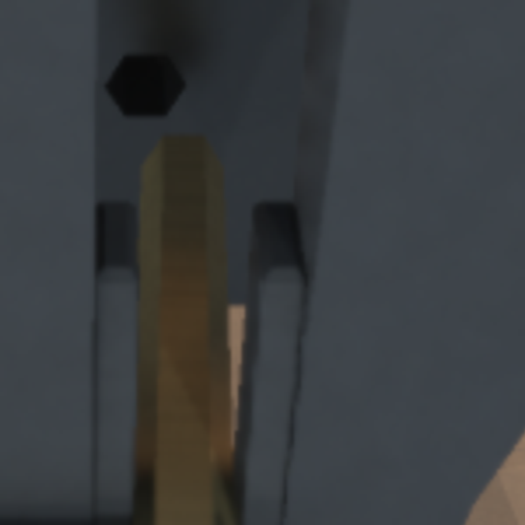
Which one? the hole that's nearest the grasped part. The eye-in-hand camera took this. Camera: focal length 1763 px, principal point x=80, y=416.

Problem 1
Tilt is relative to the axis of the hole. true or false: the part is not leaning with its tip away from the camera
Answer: false

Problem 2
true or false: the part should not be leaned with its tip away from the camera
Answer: true

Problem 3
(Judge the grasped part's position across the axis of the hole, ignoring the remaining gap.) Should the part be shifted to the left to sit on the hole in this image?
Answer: Yes

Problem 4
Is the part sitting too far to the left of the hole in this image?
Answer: No

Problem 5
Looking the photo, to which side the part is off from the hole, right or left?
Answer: Right

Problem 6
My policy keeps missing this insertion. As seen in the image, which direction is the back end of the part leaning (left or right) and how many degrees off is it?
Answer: Left, 2 degrees

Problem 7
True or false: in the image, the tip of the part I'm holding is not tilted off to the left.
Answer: True

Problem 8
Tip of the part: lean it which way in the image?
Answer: Left

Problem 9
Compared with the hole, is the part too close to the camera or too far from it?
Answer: Too far

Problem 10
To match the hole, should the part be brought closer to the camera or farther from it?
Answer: Closer
